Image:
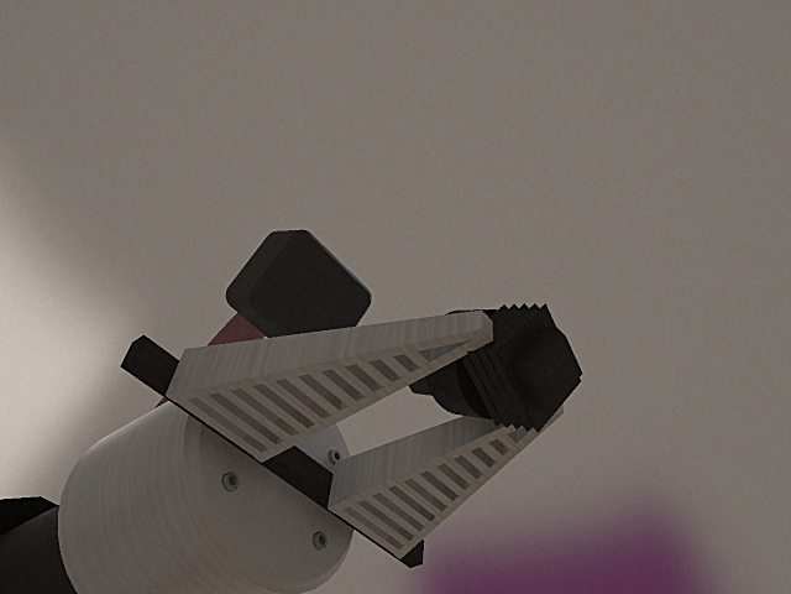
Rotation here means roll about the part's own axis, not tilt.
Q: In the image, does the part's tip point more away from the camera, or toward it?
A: Toward
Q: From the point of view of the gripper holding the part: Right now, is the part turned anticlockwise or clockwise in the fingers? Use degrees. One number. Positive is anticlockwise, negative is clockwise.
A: 19
